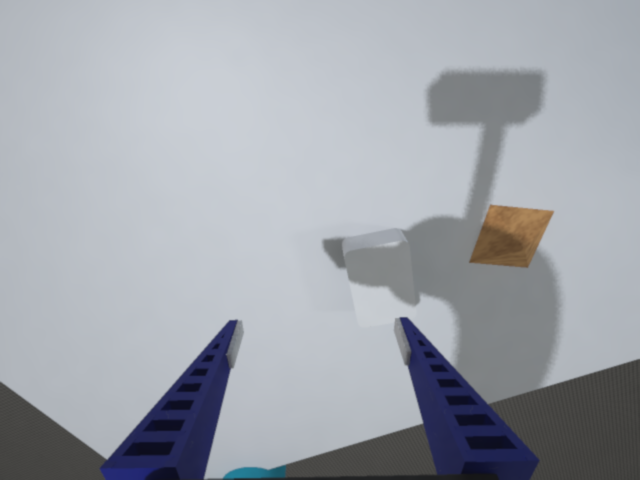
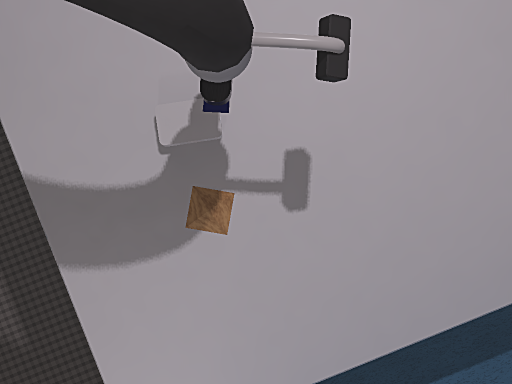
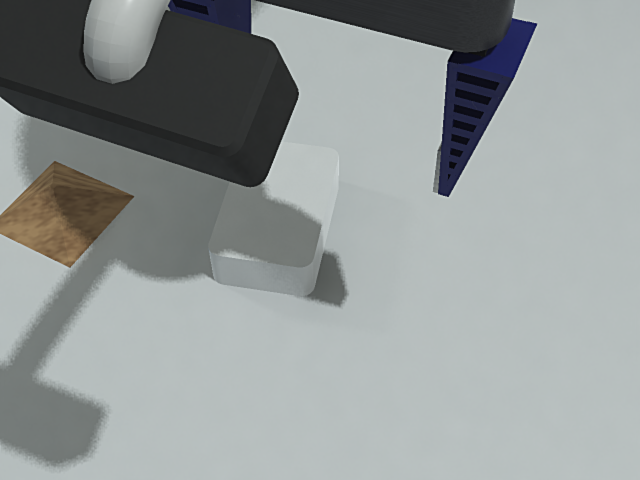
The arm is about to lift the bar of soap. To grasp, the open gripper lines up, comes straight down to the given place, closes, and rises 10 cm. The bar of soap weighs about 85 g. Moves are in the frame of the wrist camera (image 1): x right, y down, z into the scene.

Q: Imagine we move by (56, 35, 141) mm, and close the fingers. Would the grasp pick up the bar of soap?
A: No
